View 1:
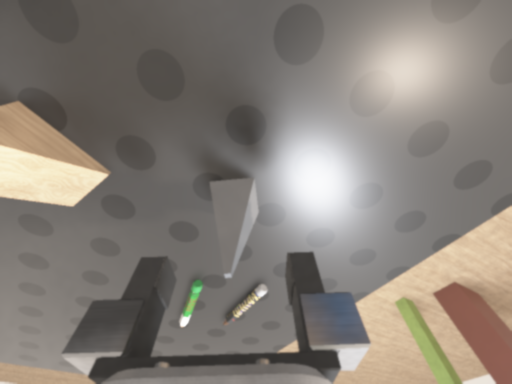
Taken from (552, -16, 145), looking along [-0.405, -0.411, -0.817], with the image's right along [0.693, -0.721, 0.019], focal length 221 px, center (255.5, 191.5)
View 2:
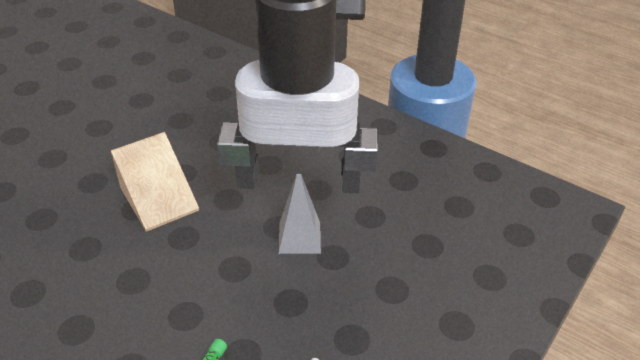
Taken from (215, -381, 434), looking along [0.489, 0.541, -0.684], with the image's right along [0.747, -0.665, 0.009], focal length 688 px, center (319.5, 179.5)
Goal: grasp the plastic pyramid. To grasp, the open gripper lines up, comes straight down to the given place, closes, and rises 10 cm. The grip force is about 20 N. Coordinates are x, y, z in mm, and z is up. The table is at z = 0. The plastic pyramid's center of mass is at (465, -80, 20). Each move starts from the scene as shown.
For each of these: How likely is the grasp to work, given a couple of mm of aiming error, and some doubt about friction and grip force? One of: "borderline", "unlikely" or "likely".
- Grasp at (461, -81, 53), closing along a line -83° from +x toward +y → likely
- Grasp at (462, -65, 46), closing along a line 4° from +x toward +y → unlikely
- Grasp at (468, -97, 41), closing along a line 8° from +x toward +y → unlikely
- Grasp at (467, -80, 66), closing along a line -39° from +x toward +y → likely
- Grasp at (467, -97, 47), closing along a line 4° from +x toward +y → unlikely
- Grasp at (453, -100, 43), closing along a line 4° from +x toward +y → unlikely
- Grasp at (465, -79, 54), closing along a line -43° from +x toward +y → likely
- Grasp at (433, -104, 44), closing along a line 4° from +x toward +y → unlikely
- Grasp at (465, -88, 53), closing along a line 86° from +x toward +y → likely
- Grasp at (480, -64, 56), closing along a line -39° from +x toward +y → unlikely
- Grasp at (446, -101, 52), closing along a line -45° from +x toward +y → unlikely
